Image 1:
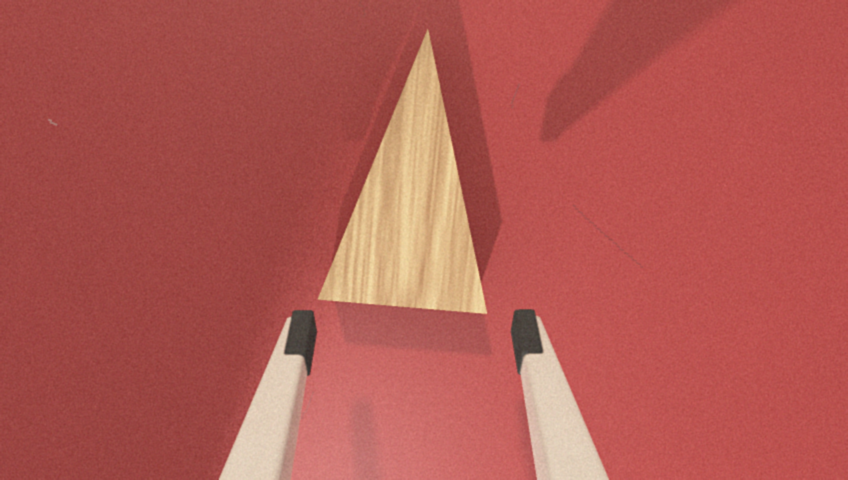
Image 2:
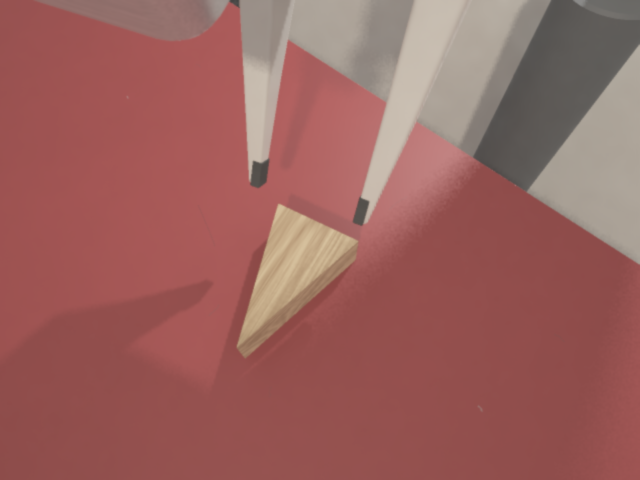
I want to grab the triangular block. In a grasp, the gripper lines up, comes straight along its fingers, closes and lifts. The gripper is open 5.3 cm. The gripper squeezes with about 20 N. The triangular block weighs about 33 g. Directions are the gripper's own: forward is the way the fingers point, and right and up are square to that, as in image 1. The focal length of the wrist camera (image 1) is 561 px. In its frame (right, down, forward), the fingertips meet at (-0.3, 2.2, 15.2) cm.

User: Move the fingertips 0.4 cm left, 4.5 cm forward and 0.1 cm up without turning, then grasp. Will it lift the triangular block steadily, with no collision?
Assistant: Yes

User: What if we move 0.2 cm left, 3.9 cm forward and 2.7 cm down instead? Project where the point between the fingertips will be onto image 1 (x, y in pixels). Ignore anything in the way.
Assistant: (407, 284)

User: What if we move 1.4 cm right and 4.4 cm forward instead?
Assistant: (457, 217)

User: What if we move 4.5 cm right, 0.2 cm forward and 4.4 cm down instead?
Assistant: (551, 404)

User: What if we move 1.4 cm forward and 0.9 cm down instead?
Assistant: (414, 304)

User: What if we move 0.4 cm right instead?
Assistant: (429, 320)

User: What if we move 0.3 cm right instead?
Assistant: (426, 320)

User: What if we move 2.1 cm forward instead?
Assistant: (414, 266)
